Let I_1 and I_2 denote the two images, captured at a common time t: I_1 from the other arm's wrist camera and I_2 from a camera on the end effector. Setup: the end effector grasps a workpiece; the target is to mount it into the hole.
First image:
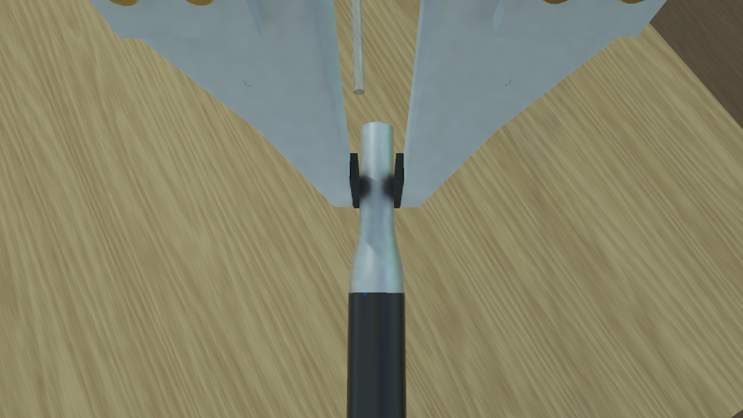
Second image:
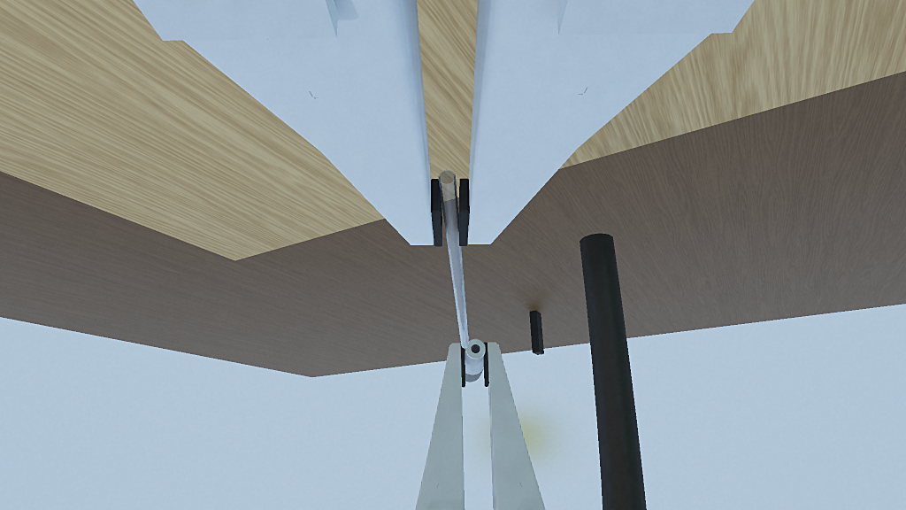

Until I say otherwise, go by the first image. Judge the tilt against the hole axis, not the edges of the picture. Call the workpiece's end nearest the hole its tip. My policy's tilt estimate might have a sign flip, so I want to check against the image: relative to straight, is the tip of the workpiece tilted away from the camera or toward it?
The tip is tilted toward the camera.
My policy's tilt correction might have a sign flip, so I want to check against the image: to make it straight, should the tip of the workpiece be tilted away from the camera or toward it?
The tip should be tilted away from the camera.
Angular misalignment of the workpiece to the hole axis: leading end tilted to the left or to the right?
Right
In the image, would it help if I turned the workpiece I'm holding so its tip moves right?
No
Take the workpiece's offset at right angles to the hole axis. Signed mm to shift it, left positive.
-6 mm
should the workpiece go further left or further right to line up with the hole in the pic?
further right
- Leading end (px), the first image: [359, 92]
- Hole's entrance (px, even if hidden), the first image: [376, 127]
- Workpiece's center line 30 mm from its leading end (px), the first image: [356, 18]
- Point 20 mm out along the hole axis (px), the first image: [376, 72]
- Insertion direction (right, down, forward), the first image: [0.00, 0.98, -0.20]
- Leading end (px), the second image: [465, 344]
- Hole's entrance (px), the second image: [475, 348]
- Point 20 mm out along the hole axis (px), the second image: [477, 343]
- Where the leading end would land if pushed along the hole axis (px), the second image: [464, 348]
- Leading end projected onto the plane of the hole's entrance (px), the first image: [358, 128]
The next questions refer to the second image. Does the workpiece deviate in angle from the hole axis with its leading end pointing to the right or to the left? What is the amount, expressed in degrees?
Right, 3°
